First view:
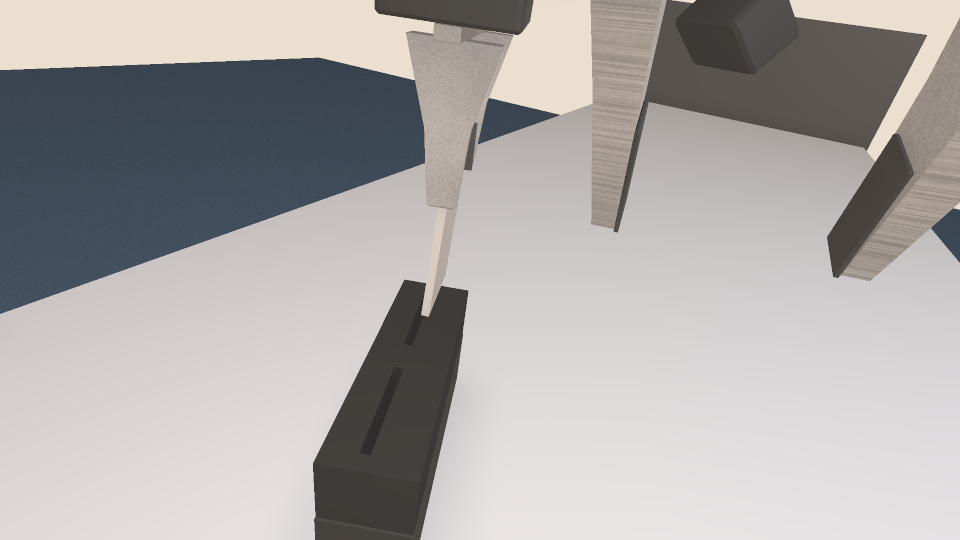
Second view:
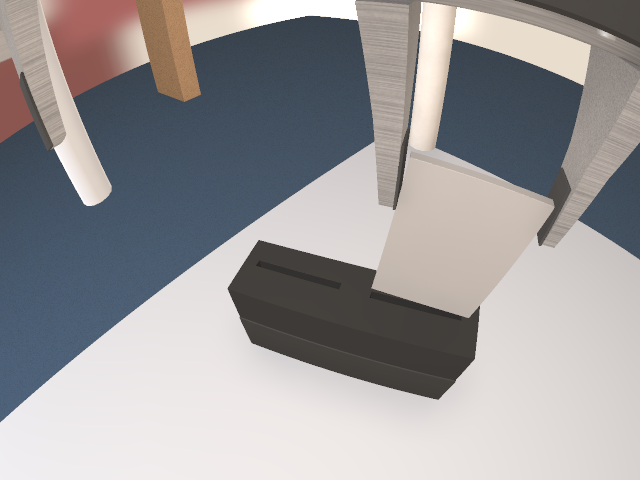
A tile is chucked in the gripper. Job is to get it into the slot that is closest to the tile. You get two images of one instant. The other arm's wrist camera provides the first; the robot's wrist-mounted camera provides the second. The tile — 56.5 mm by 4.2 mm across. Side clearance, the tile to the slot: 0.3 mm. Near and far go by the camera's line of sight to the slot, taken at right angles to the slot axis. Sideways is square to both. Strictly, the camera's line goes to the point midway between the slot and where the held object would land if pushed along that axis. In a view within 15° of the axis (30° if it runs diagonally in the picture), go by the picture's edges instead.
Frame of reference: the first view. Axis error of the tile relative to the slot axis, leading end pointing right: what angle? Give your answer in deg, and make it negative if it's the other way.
-3.4
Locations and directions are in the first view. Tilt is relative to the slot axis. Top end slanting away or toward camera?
away
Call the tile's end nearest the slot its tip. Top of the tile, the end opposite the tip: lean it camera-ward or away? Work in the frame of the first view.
Camera-ward
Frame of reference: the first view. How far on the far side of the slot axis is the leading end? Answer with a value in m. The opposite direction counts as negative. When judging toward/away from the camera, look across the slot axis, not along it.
-0.0006
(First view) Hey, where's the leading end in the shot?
[434, 293]
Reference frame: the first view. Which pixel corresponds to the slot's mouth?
[419, 316]
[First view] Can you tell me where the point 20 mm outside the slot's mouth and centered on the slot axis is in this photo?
[421, 288]
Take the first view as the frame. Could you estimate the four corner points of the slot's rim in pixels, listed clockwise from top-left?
[424, 291], [432, 293], [412, 345], [403, 343]
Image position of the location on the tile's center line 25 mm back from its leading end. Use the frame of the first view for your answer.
[440, 255]
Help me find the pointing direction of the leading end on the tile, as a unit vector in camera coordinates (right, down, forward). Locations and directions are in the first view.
[-0.19, 0.89, 0.41]
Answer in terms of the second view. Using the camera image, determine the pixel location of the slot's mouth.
[416, 306]
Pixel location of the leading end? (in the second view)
[421, 300]
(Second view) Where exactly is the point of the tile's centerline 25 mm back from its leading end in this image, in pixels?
[436, 275]
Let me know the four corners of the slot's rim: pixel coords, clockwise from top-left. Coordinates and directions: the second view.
[371, 291], [462, 313], [461, 320], [369, 297]
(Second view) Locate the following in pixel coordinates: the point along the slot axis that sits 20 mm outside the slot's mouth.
[423, 286]
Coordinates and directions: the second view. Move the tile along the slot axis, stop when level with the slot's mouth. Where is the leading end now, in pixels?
[415, 317]
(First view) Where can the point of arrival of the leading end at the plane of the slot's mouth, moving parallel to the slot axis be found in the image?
[431, 318]
